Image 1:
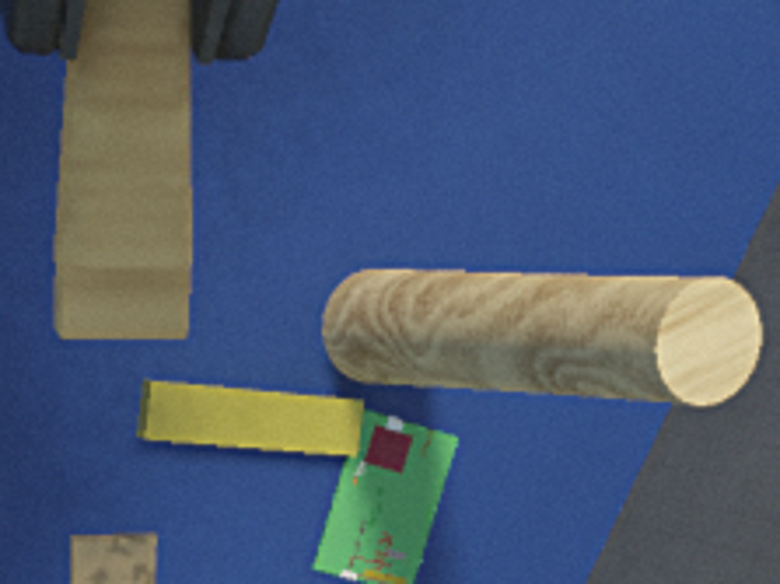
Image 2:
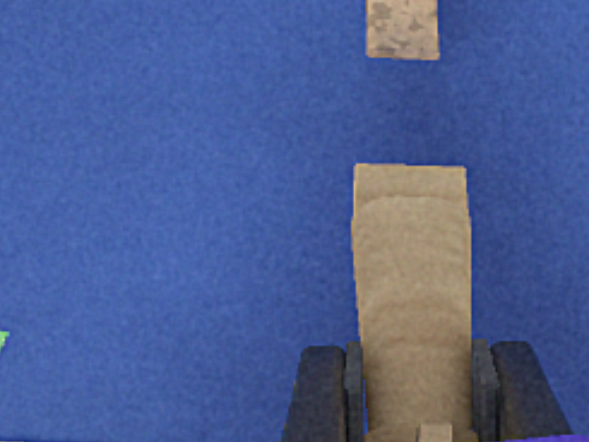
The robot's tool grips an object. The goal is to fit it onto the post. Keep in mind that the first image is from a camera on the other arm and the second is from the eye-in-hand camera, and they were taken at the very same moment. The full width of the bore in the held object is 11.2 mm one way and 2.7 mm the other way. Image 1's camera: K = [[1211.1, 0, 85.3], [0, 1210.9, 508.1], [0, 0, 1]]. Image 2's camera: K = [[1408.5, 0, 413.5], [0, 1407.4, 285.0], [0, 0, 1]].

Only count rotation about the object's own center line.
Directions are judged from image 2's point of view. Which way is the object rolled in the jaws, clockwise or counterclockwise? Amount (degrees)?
Clockwise, 4°
